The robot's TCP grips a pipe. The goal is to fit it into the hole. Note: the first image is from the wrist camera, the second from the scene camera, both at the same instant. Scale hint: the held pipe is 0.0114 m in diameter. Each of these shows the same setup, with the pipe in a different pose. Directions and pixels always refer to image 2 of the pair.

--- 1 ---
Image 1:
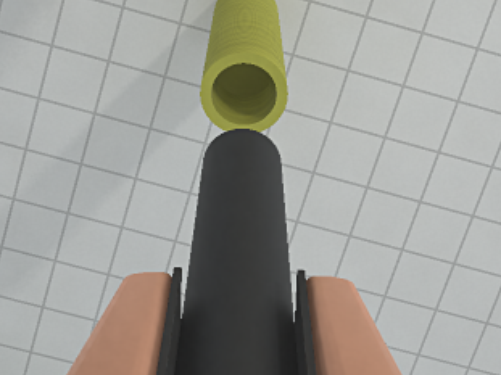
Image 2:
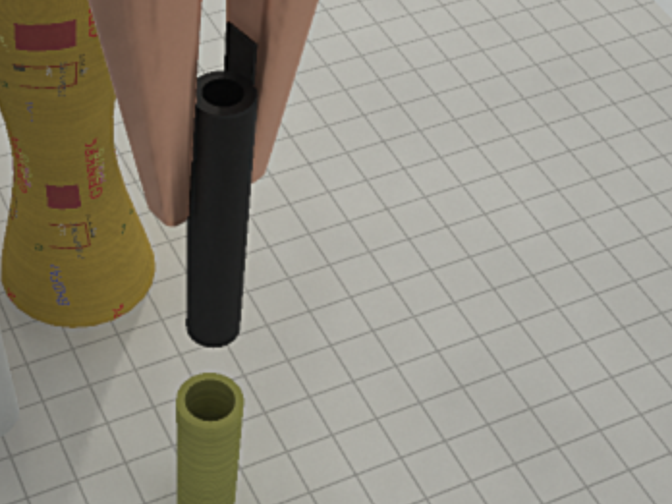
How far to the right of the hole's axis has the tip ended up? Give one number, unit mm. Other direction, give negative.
0
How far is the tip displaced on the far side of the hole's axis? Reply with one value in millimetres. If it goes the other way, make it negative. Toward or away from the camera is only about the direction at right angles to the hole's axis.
0
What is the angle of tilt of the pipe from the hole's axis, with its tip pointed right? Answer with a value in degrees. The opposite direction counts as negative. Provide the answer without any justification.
0.0
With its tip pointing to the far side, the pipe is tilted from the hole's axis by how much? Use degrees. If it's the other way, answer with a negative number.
0.0

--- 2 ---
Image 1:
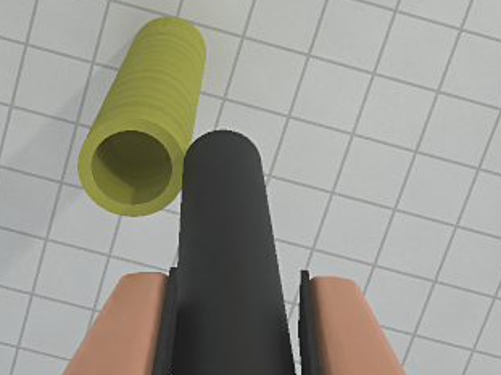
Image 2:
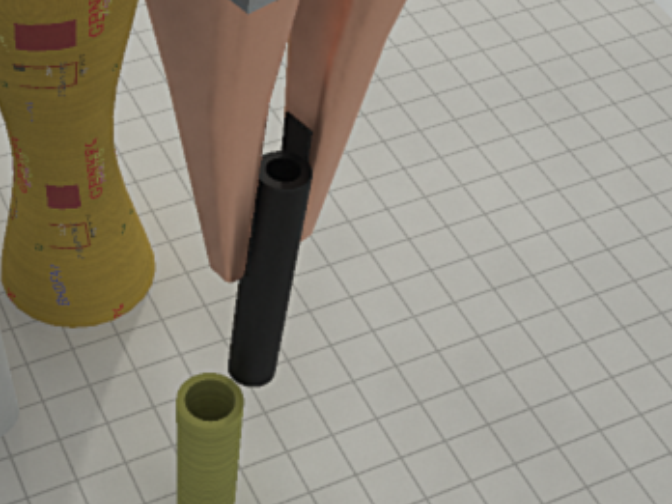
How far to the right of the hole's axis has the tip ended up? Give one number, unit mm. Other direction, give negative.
+9
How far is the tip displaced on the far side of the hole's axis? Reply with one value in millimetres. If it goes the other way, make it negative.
+9
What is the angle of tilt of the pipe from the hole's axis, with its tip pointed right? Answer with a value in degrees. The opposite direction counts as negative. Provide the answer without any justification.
-2.3
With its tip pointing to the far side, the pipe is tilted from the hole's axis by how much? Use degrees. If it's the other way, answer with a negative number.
-2.7

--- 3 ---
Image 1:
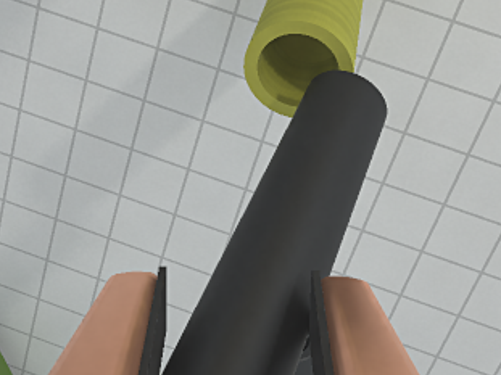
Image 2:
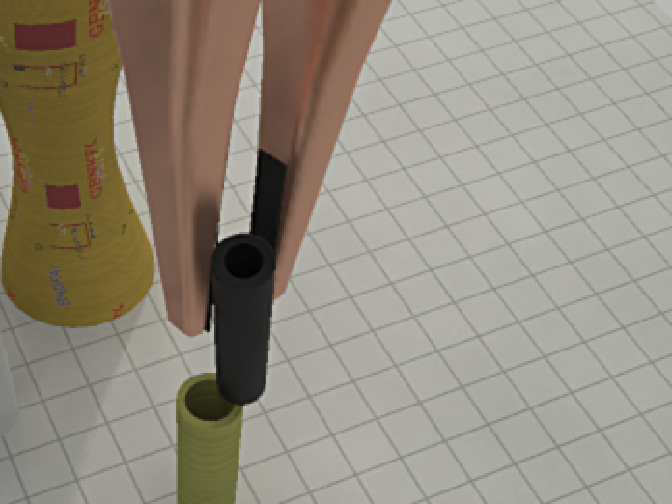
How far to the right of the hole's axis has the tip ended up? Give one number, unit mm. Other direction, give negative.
+7
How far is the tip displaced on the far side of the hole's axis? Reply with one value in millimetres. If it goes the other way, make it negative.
+3
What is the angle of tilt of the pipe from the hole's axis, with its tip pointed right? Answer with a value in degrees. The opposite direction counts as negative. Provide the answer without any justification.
+1.7
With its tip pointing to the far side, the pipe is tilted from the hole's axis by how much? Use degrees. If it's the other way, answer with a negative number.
+15.0

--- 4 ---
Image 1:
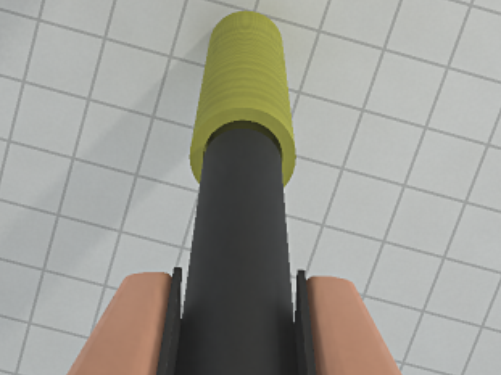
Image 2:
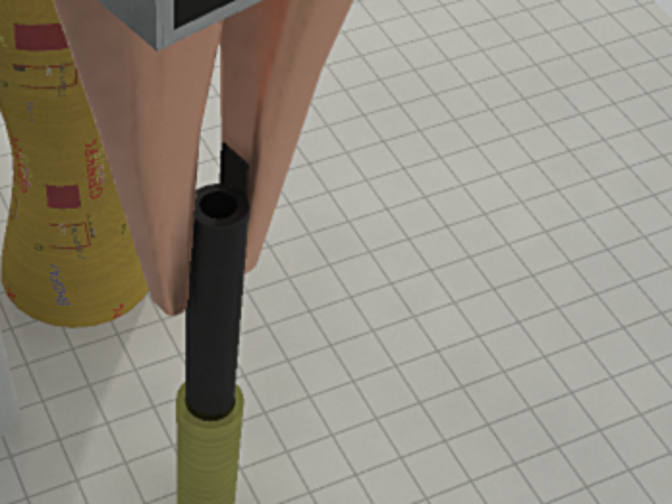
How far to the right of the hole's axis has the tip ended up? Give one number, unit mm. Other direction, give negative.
0
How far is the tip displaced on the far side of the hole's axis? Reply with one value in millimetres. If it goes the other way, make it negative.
0
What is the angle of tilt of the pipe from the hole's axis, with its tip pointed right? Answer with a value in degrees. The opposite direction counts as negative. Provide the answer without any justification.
-0.1
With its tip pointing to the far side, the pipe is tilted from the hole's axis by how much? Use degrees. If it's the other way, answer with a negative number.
-0.1

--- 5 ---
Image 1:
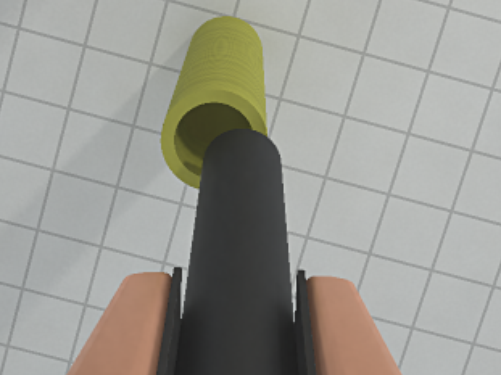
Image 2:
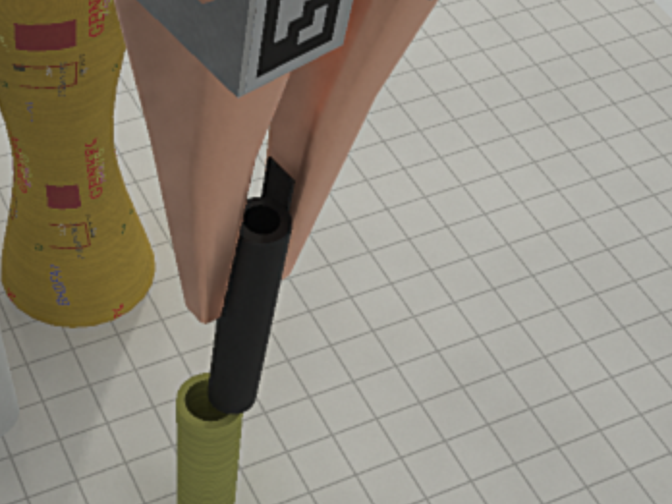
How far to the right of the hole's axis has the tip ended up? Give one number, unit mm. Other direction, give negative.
+5
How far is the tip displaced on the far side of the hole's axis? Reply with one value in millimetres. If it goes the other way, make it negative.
+1
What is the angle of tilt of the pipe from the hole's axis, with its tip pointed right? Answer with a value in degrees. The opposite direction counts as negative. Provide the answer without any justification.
-2.9
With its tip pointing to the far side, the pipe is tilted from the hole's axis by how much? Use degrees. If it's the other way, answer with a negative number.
+3.2

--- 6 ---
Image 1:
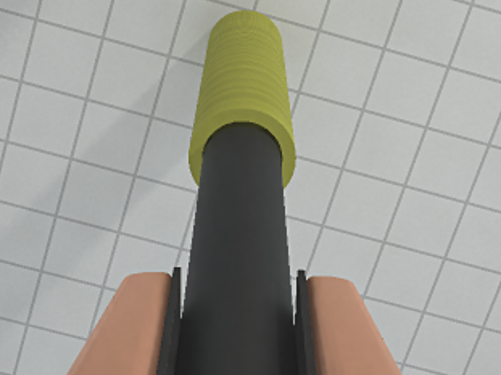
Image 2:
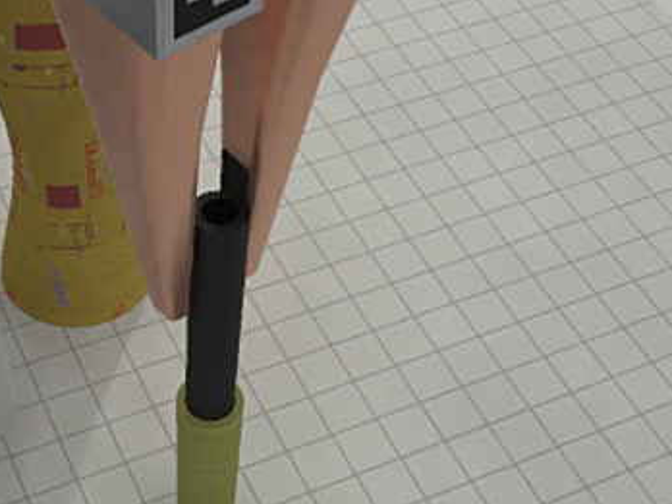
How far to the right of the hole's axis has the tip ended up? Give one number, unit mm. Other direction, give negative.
0
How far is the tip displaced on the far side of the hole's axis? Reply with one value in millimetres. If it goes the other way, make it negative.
0
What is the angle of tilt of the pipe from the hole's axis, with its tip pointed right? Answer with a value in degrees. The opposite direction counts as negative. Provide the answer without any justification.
-0.3
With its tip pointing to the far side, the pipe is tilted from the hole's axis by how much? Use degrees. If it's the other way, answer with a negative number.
+0.3
